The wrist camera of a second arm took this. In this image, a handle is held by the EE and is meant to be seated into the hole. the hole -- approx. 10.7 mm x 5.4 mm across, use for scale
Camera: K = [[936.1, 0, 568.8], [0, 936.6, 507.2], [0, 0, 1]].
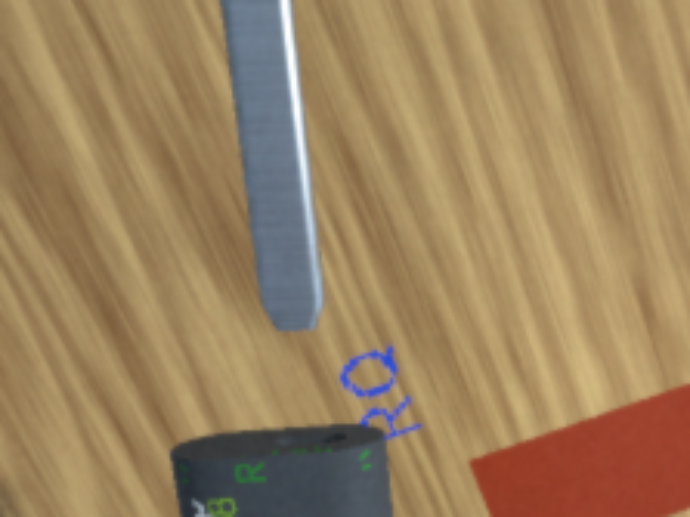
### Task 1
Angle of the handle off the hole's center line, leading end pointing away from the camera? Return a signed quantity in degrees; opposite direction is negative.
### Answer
0
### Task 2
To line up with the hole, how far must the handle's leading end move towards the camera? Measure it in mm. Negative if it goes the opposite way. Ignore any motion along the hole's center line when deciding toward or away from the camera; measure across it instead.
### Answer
0
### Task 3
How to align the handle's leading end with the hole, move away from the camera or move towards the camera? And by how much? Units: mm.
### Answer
0 mm
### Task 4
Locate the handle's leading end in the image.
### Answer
[296, 329]
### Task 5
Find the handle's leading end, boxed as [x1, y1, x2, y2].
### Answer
[277, 328, 316, 331]
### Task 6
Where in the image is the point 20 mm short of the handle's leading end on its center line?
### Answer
[278, 183]
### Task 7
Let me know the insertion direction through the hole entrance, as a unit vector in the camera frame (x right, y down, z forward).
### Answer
[0.03, 0.95, 0.31]
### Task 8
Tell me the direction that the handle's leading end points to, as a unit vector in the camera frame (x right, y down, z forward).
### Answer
[0.03, 0.95, 0.31]
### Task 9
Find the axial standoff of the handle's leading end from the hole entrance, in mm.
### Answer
16
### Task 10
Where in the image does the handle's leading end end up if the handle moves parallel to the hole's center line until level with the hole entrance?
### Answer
[310, 439]
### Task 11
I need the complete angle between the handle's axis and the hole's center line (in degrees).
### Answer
0
